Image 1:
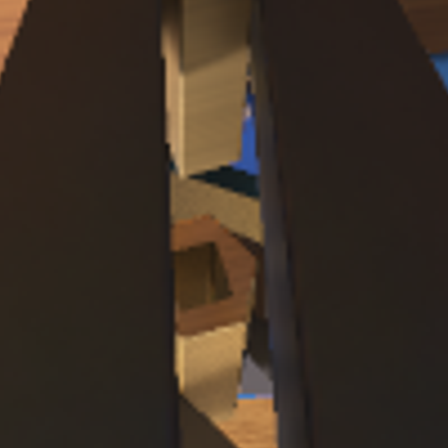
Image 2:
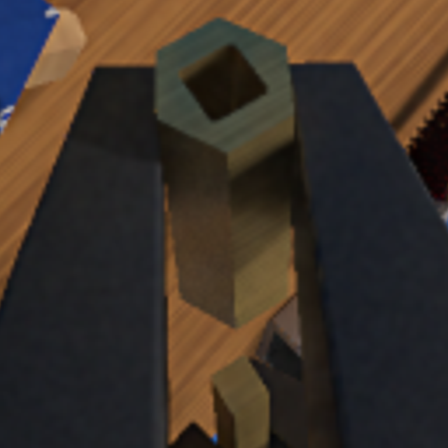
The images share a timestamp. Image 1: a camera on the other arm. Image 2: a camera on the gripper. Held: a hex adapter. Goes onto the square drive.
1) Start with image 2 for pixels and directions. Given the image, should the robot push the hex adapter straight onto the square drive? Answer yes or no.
Yes. It's lined up and straight, so push it straight on.
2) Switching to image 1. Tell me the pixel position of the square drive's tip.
(200, 138)
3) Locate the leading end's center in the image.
(197, 275)
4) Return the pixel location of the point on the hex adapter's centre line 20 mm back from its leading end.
(195, 326)
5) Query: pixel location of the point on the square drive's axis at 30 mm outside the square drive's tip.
(197, 243)
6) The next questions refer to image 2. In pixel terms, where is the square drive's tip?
(238, 384)
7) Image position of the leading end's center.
(232, 268)
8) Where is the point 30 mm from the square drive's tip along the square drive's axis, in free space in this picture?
(235, 304)
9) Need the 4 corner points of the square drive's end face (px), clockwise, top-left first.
(209, 376), (244, 353), (268, 392), (233, 415)
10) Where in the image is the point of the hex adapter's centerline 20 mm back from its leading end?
(228, 192)
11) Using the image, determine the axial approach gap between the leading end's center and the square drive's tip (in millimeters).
41.4
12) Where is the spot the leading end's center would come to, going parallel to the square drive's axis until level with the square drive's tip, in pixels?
(238, 384)
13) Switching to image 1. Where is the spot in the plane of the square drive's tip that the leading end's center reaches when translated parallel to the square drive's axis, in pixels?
(202, 137)
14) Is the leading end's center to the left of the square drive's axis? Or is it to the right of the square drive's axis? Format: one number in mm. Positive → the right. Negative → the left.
0.1
